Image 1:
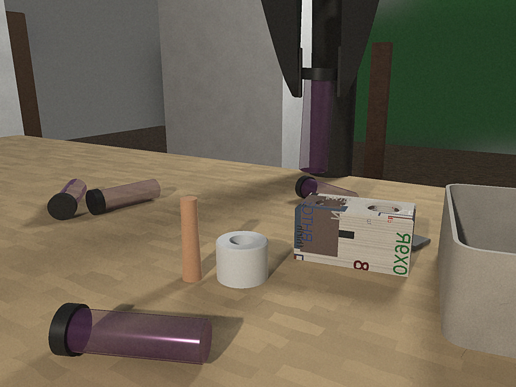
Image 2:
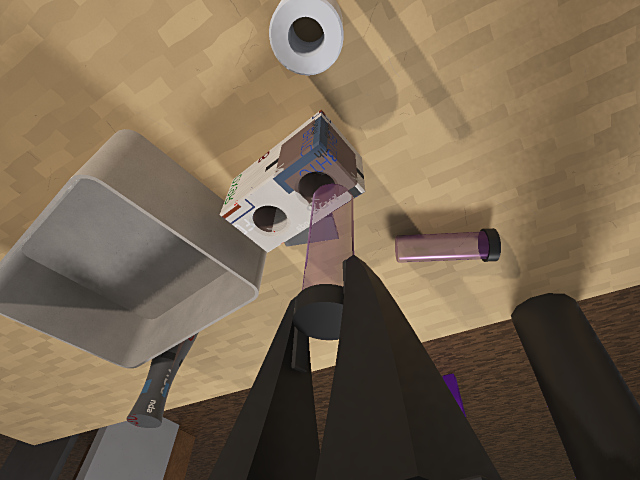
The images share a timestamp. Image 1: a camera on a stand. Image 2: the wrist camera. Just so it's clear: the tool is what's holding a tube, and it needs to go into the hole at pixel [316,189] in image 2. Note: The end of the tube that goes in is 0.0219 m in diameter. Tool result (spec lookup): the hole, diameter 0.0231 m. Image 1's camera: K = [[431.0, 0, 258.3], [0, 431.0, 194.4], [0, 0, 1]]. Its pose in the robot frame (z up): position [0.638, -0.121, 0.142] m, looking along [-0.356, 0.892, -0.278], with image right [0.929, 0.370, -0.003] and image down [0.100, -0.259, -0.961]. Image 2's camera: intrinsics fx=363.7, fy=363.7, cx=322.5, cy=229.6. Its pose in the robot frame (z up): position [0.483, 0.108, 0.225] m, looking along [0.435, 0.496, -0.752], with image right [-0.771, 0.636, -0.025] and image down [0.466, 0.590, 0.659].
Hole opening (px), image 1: (330, 201)
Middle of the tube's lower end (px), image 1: (312, 170)
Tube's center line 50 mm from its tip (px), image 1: (317, 105)
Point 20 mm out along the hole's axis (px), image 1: (331, 176)
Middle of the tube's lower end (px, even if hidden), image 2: (333, 199)
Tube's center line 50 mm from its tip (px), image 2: (329, 269)
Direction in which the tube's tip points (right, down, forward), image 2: [0.05, -0.68, 0.73]
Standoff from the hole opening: 2.41 cm
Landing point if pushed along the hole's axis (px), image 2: (333, 174)
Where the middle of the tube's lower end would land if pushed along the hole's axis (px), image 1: (311, 200)

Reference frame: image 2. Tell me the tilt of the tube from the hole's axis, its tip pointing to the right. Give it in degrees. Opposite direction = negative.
1.4

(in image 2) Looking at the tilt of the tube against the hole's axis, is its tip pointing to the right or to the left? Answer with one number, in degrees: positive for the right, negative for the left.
1.4

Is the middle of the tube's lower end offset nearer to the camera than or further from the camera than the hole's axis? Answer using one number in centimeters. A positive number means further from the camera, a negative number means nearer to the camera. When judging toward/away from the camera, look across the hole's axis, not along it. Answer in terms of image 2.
-1.11

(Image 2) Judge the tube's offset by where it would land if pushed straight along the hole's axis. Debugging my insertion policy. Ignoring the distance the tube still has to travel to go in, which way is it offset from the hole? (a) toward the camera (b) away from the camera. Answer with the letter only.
a

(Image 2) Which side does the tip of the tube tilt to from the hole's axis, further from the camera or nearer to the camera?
Nearer

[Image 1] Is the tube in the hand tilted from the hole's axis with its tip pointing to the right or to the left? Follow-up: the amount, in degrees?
Left, 2.2 deg

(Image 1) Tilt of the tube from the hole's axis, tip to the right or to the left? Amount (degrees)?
Left, 2.2 deg
